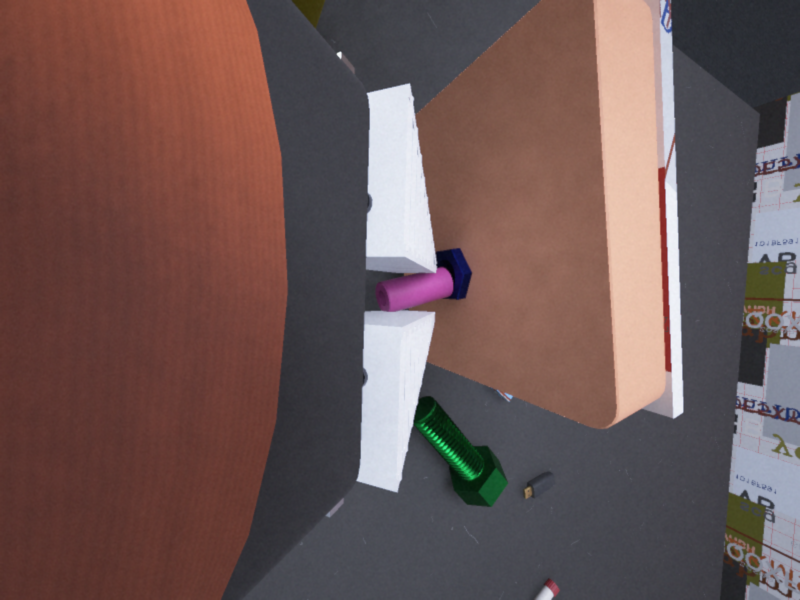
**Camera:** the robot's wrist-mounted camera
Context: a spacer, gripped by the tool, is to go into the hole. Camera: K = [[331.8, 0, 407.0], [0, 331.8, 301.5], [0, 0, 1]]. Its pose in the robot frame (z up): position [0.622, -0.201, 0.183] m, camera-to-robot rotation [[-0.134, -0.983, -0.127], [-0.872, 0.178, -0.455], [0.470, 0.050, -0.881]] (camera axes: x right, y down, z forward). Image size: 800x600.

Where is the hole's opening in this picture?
[445, 275]
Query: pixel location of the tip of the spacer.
[443, 282]
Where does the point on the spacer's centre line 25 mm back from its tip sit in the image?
[386, 297]
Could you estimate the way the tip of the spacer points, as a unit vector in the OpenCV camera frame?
[0.86, -0.24, 0.45]
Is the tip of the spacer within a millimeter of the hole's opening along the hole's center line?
yes
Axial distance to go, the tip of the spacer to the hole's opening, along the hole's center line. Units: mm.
1 mm
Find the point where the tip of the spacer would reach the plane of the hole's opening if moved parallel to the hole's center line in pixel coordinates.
[444, 282]
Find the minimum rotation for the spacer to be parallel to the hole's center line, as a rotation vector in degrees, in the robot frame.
[0, 0, -4]
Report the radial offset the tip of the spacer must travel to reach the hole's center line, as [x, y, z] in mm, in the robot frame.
[2.7, 0.0, 1.1]
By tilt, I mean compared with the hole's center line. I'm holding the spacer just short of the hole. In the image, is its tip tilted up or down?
Up
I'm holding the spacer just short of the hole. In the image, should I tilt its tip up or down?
Down
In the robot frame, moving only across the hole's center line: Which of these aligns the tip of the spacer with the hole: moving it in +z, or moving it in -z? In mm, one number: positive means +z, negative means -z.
1
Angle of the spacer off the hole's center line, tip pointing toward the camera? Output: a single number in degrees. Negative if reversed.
0
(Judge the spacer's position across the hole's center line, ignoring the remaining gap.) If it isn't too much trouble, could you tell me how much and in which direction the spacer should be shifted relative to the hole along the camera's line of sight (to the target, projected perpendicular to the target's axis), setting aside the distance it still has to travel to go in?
1 mm toward the camera
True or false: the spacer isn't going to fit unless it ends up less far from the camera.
True
